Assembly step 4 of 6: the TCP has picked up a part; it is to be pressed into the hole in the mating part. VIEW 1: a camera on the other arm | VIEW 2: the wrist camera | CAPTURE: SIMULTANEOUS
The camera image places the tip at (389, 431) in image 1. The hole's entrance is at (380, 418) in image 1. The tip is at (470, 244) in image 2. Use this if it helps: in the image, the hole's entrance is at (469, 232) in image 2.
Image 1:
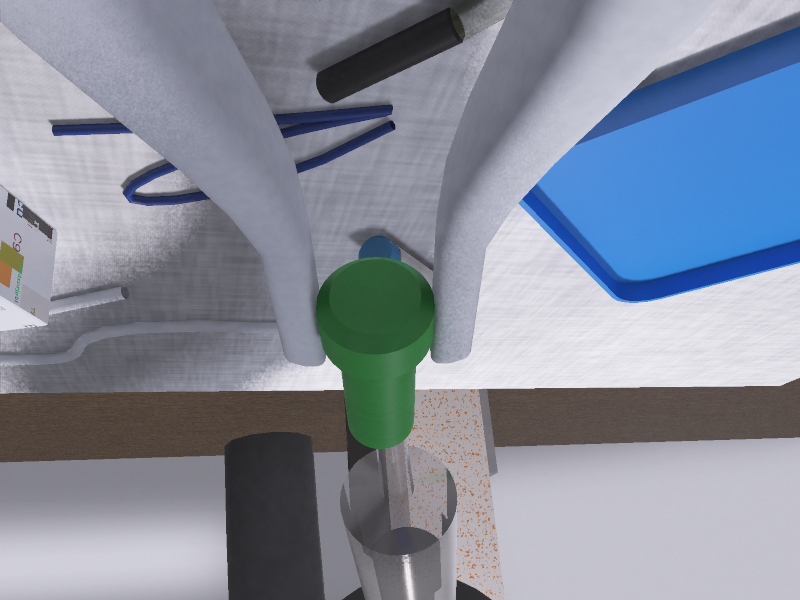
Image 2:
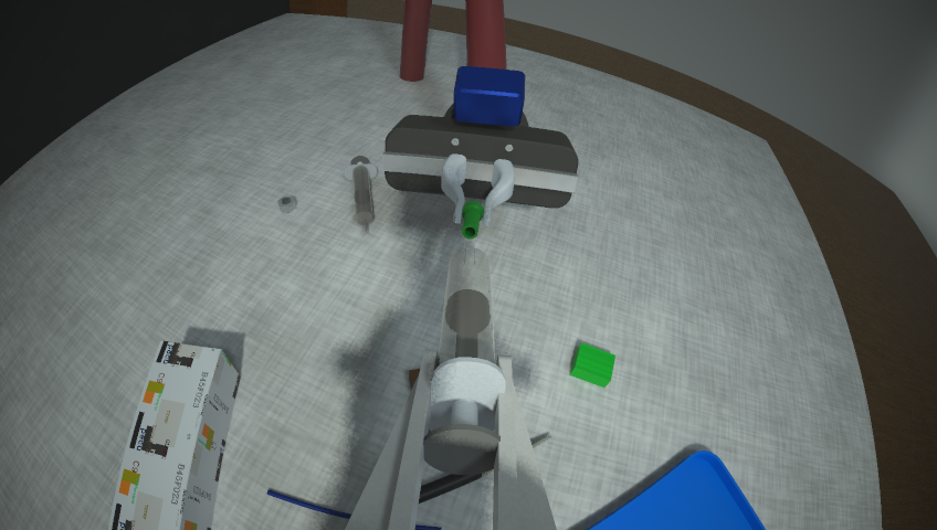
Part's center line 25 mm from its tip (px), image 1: (400, 514)
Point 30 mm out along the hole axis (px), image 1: (385, 509)
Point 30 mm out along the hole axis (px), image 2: (464, 268)
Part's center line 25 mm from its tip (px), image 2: (469, 273)
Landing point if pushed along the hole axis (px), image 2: (471, 235)
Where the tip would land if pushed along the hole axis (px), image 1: (389, 402)
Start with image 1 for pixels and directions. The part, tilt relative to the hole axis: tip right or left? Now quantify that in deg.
3° left
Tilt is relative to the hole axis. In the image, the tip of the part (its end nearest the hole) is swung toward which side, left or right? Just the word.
left
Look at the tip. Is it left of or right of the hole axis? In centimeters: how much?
0.1 cm right
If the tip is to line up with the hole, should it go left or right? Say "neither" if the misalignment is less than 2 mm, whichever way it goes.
neither
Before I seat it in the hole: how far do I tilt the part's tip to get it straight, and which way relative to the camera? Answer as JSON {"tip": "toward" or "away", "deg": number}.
{"tip": "toward", "deg": 4}
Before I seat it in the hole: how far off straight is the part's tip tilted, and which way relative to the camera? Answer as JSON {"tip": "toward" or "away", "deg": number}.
{"tip": "away", "deg": 4}
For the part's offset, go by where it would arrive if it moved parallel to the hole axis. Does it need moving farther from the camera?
No.
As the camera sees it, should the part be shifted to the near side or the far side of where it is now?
the near side
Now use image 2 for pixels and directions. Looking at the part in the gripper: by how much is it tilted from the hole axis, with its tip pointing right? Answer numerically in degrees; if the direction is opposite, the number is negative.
-3
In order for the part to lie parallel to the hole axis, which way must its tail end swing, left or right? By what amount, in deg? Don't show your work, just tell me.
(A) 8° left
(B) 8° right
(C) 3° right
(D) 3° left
D
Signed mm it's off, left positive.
-1 mm
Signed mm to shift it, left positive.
1 mm
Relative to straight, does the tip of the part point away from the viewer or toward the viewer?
away
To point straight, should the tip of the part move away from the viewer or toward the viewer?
toward
